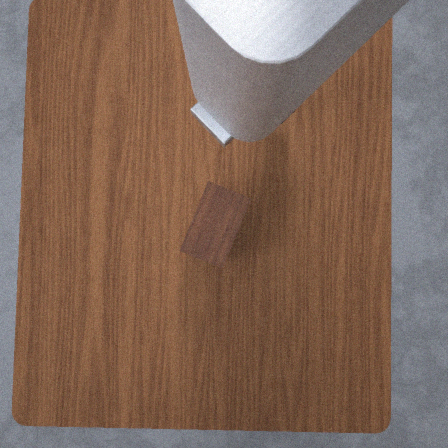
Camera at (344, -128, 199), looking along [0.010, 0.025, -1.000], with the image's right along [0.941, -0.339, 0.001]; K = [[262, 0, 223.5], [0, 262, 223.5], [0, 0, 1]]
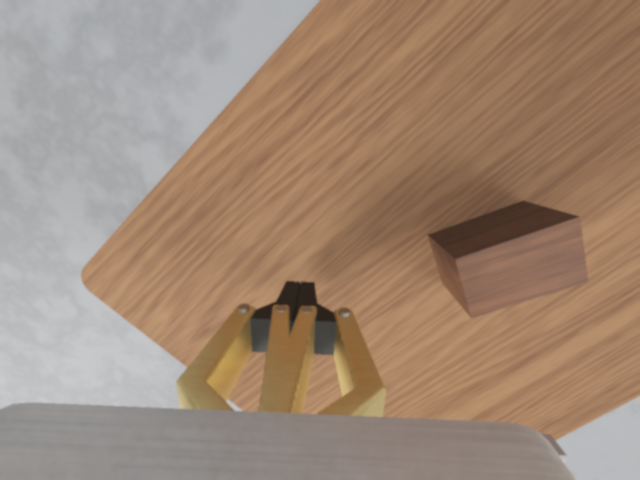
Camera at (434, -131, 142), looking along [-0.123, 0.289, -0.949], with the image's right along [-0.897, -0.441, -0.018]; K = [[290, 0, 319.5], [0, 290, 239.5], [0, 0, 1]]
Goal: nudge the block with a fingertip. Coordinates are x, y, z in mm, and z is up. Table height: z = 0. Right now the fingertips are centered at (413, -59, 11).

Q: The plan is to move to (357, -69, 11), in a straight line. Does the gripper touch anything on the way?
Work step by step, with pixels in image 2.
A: Path of the gripper's tip: (300, 295) to (403, 322)
Height above the table: 11 mm to 11 mm
Nothing is in the way.
Answer: No
